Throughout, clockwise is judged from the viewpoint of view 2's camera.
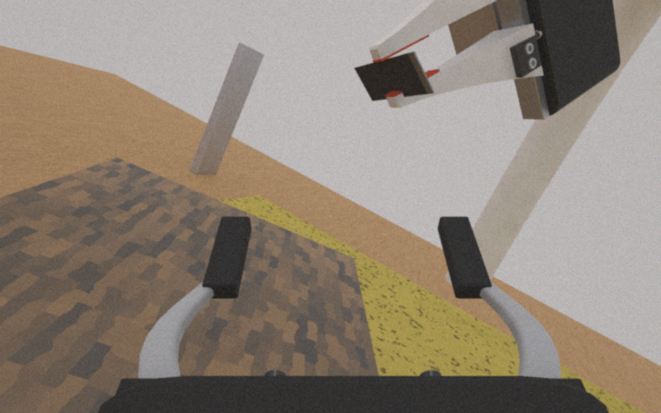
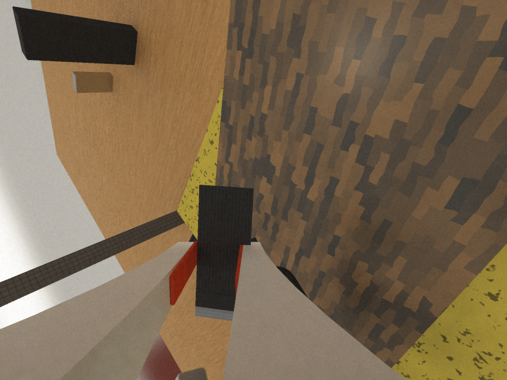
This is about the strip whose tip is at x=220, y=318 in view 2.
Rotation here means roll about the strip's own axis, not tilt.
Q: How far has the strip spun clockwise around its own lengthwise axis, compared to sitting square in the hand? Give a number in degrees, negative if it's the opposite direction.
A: +7.8
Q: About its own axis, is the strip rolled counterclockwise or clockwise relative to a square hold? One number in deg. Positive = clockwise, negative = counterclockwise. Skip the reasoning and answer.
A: +7.8
